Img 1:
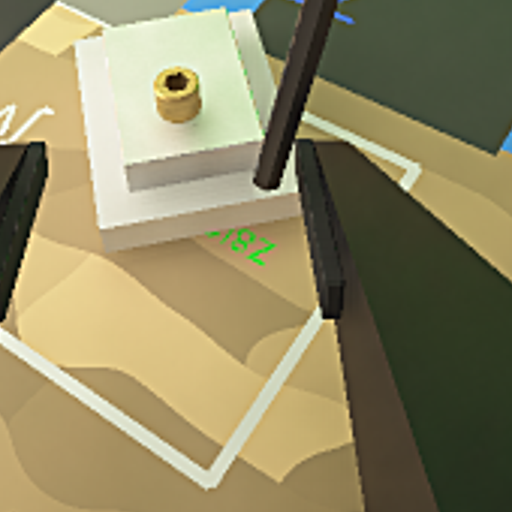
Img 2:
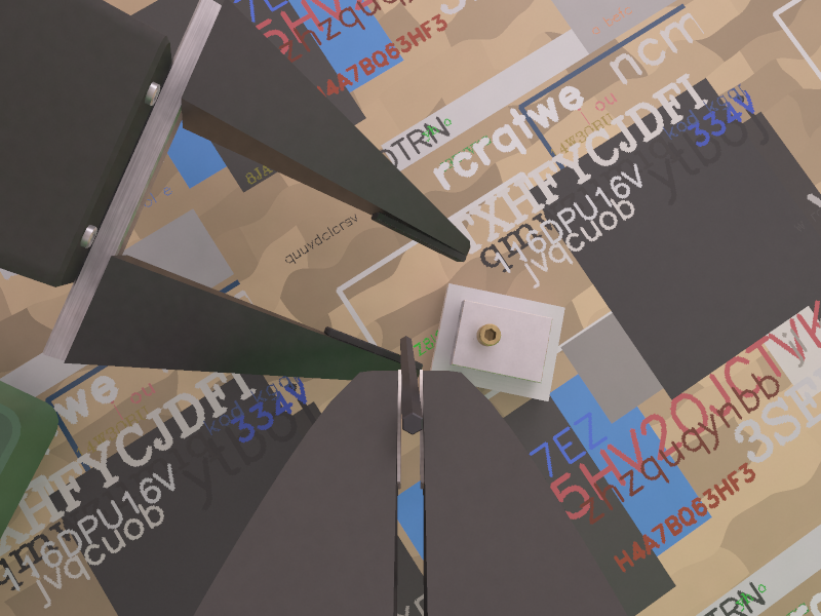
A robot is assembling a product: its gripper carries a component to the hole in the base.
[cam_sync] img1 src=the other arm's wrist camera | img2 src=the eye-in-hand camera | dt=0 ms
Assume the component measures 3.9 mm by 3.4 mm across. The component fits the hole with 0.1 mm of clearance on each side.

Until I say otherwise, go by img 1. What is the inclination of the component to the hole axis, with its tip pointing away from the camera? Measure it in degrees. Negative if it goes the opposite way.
-4
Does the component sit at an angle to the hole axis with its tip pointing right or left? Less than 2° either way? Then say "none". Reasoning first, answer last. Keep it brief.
Tip at (266, 181)
20 mm back along its center line: (299, 70)
If it were straight, that would be at (265, 78)
The difference has a component of 35.7 px right
At about 8.87 px/mm, that's 35.7 / 8.87 = 4.0 mm
Its rear end leans asin(4.0 / 20) = 12° that way, so its tip points left
Answer: left
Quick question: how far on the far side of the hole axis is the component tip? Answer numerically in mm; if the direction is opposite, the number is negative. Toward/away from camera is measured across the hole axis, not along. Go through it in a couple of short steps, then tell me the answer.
Tip at (266, 181), hole at (176, 82)
Gap along the axis ≈ 7.2 mm
Pushed straight in, it lands at (266, 211)
Its miss has a component of 135.5 px towards the camera
Scale that way ≈ 5.46 px/mm
Offset = 135.5 / 5.46 = 24.8 mm
Answer: -24.8
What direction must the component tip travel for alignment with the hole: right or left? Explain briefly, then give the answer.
Tip at (266, 181), hole at (176, 82)
Gap along the axis ≈ 7.2 mm
Pushed straight in, it lands at (266, 211)
Its miss has a component of 79.9 px right
Scale that way ≈ 6.9 px/mm
Offset = 79.9 / 6.9 = 11.6 mm
Answer: left
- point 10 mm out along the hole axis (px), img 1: (170, 36)
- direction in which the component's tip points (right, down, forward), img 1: [-0.12, 0.69, 0.71]
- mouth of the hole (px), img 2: (490, 334)
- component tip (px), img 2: (405, 341)
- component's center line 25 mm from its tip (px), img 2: (407, 359)
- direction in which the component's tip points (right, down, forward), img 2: [-0.02, -0.12, 0.99]
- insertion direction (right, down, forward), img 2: [-0.03, 0.10, 0.99]
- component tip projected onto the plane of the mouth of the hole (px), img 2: (405, 342)
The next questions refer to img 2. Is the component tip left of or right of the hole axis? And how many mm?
27.3 mm left
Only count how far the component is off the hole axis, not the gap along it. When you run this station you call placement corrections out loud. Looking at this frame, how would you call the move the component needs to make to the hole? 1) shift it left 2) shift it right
2
